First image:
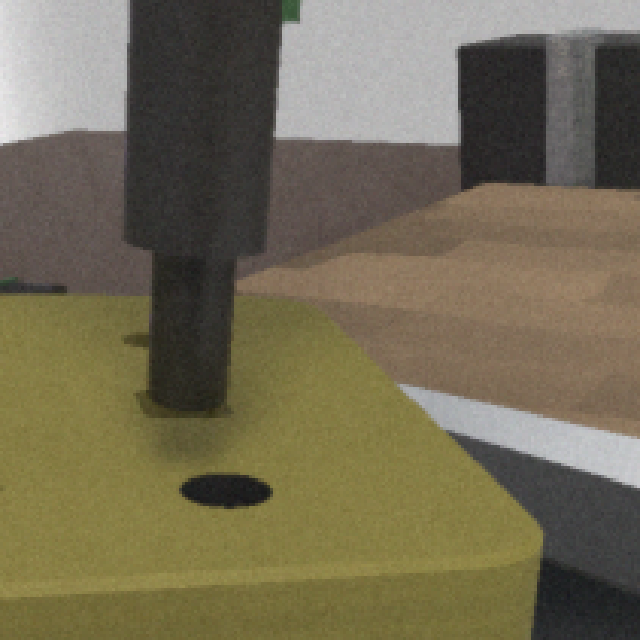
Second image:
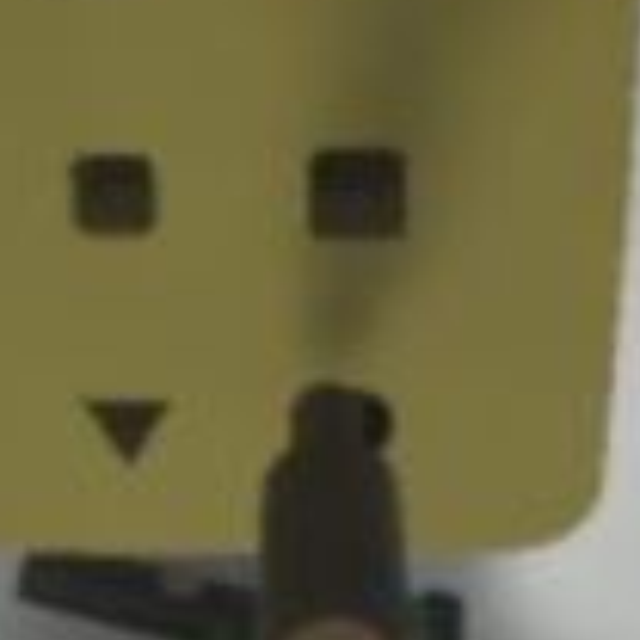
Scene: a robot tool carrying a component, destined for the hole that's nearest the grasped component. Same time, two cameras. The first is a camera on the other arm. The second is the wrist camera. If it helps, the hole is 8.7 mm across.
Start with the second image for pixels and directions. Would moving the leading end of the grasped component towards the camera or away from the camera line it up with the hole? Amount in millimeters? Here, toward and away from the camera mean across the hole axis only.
away, 6 mm

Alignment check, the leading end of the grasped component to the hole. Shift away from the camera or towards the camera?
away

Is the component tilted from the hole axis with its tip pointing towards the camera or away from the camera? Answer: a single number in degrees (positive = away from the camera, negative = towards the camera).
-2

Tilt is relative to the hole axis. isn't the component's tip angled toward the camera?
yes

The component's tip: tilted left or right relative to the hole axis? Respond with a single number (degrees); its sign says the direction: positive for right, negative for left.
-1
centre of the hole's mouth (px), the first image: (226, 490)
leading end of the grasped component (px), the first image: (187, 398)
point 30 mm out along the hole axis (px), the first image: (239, 163)
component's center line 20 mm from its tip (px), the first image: (198, 185)
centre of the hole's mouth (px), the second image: (355, 424)
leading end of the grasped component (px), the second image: (327, 412)
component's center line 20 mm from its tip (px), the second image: (331, 526)
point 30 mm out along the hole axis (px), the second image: (361, 587)
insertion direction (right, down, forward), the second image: [-0.03, -0.35, 0.94]
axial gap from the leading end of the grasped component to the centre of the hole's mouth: 7 mm
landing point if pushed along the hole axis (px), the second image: (326, 379)
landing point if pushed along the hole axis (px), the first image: (185, 470)
